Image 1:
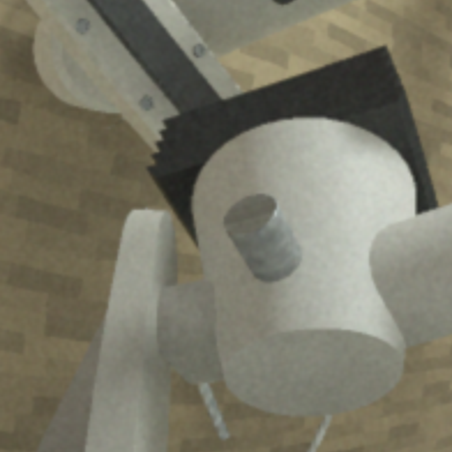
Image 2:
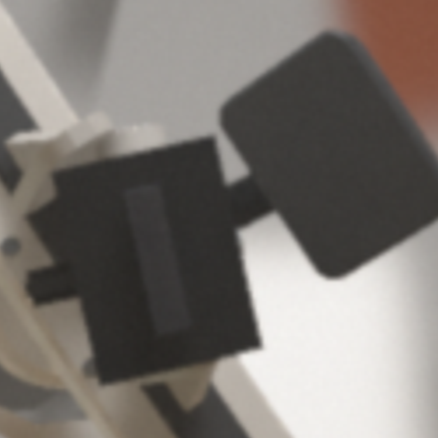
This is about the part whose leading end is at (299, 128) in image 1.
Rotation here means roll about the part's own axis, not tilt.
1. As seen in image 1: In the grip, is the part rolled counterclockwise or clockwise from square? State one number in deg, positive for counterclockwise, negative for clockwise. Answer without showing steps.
21

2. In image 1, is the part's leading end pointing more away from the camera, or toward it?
away

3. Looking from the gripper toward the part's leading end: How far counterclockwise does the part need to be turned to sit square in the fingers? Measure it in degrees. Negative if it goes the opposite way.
-21

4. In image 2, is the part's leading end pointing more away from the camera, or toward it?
toward

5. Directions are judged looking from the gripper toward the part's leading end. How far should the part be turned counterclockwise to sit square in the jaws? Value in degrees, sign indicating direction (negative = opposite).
-21
